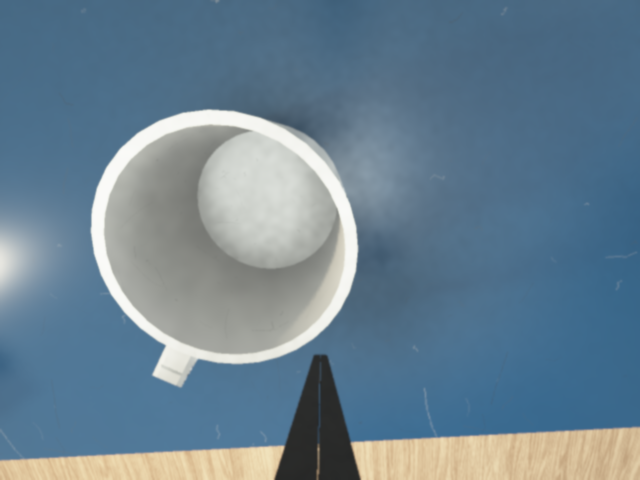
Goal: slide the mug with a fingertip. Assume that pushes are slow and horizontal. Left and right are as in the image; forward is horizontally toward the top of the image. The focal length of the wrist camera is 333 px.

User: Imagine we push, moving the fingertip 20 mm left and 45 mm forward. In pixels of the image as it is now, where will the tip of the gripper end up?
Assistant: (275, 270)

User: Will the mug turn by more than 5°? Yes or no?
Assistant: No

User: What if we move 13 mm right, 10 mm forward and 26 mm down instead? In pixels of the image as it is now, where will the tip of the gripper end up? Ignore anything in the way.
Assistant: (345, 312)
